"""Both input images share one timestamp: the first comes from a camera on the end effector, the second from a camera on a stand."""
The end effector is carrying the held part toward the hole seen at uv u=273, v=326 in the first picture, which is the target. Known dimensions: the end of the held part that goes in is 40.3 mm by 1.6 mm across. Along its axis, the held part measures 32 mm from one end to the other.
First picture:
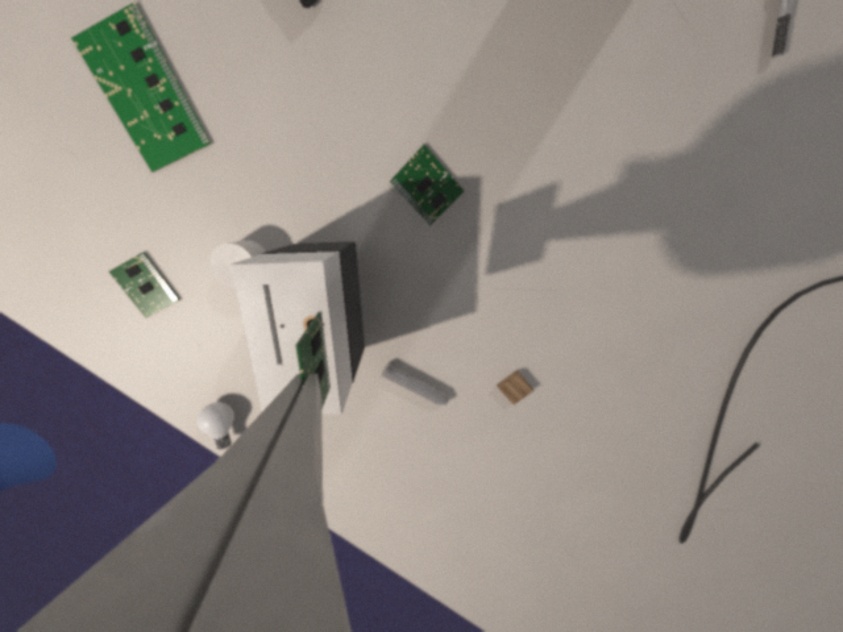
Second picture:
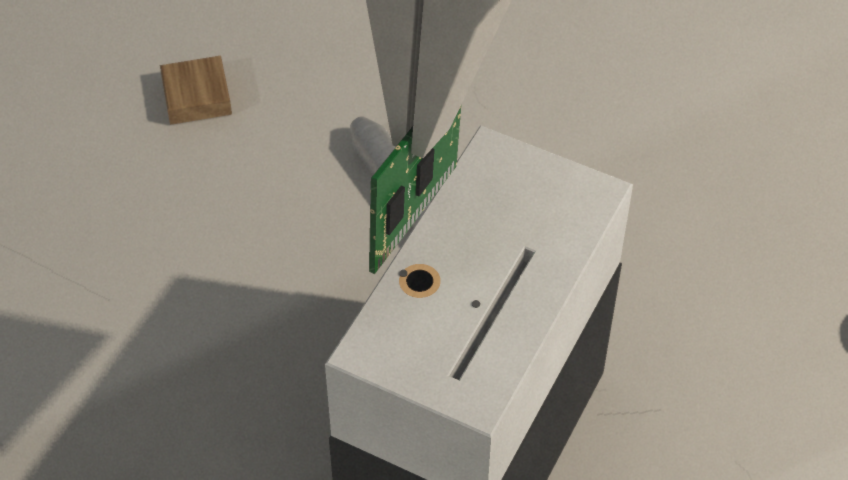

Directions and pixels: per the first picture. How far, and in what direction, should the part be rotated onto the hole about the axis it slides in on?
2 degrees counterclockwise
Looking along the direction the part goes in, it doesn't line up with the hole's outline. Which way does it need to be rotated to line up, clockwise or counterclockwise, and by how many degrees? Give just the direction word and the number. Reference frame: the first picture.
counterclockwise 2
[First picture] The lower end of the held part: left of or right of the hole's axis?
Right
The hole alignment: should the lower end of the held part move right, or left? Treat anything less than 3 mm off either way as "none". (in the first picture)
Left
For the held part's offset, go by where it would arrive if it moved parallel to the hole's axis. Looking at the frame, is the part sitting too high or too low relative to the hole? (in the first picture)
Too low
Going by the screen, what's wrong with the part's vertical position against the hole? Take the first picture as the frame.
It's low
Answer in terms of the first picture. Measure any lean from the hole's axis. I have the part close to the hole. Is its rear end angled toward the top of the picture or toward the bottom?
Bottom
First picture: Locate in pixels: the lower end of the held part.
(324, 351)
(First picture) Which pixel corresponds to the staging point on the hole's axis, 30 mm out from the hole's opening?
(243, 351)
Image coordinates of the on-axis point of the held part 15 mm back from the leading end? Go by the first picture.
(316, 368)
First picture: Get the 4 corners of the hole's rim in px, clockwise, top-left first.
(263, 284), (268, 284), (282, 364), (277, 364)
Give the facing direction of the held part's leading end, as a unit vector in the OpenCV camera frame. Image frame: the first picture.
[0.00, -0.40, 0.91]
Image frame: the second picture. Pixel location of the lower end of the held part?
(413, 218)
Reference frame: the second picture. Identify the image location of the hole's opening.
(492, 311)
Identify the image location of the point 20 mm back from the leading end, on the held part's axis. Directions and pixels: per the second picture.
(416, 160)
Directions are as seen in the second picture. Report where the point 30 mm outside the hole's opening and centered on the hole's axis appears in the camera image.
(497, 235)
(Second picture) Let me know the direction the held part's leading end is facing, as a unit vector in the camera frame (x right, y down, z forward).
[-0.04, 0.65, 0.76]
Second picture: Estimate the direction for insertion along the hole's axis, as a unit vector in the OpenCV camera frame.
[0.00, 0.60, 0.80]
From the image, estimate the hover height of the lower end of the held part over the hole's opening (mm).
9.0 mm
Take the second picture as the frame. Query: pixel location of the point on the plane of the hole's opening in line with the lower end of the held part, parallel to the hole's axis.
(414, 240)
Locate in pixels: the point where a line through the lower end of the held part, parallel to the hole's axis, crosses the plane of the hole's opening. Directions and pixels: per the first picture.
(329, 343)
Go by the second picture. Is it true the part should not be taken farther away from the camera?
Yes
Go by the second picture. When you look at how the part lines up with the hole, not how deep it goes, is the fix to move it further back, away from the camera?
No
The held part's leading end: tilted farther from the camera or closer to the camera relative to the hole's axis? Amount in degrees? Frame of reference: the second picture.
Closer, 4°
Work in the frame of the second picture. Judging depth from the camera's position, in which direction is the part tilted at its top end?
Away from the camera's position
